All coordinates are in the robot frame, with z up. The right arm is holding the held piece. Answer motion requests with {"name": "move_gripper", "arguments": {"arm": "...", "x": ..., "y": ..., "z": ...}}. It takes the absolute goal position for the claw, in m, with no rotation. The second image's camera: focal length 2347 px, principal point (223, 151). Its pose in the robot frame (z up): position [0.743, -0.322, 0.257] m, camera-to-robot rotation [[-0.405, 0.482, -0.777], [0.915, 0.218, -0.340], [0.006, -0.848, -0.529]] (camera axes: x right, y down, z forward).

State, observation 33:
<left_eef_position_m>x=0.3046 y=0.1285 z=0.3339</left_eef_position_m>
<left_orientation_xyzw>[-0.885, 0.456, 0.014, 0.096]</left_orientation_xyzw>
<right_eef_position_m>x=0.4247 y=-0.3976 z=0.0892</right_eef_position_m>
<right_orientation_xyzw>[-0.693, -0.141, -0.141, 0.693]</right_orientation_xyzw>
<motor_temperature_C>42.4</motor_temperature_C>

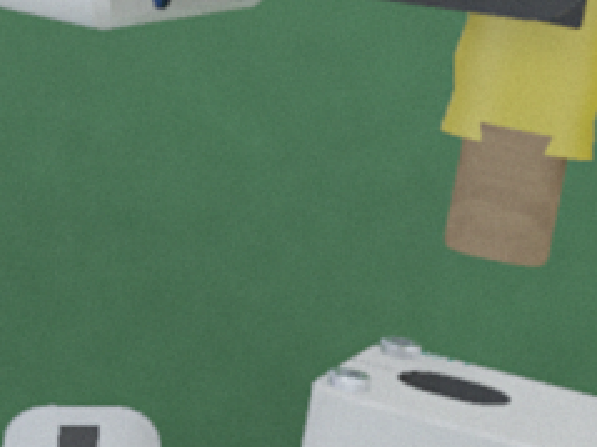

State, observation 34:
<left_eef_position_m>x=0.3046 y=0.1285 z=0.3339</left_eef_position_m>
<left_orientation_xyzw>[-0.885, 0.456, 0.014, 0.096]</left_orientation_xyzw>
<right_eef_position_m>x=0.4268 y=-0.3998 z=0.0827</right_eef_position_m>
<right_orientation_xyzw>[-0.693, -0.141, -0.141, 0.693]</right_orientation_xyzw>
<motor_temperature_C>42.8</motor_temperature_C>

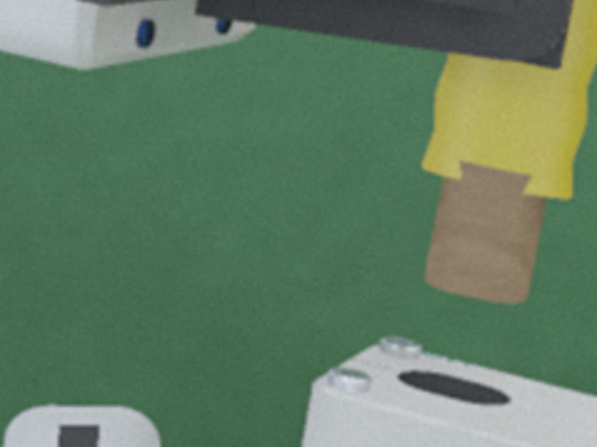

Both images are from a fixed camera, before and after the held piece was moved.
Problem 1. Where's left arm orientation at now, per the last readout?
[-0.885, 0.456, 0.014, 0.096]
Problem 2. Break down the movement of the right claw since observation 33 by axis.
x=0.0021 y=-0.0022 z=-0.0065
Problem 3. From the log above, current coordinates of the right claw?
x=0.4268 y=-0.3998 z=0.0827
